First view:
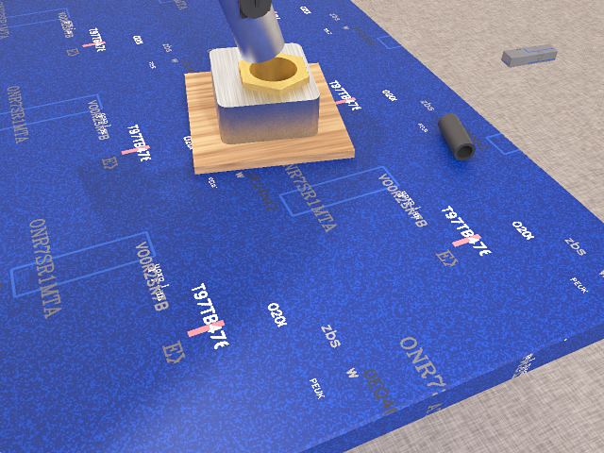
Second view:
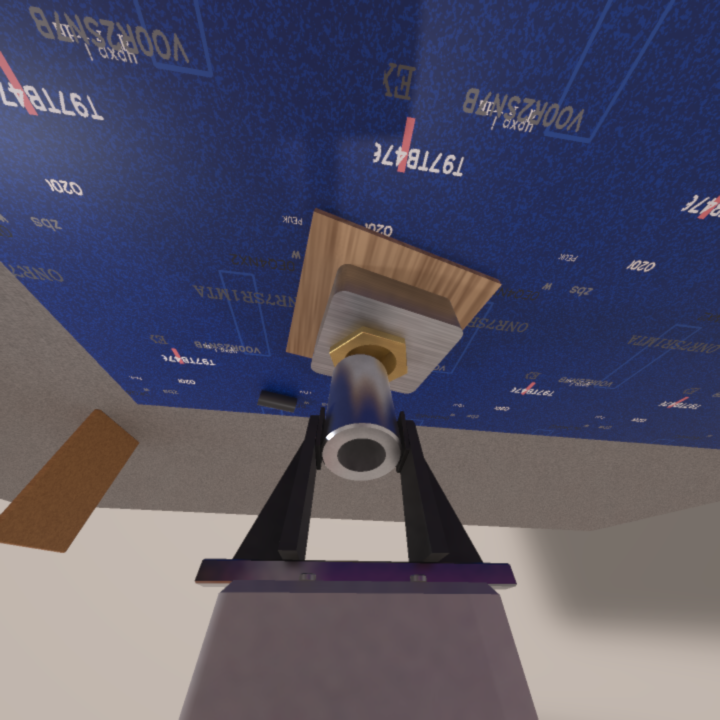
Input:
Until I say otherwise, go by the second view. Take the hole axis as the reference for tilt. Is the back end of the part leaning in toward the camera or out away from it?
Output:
toward
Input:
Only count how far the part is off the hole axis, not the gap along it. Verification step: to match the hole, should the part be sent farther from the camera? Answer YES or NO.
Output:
YES
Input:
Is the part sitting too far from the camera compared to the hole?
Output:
No
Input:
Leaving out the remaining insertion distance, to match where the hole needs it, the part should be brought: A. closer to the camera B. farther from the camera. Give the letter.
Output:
B
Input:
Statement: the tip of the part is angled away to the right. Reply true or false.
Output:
false
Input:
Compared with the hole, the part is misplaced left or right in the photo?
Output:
Left
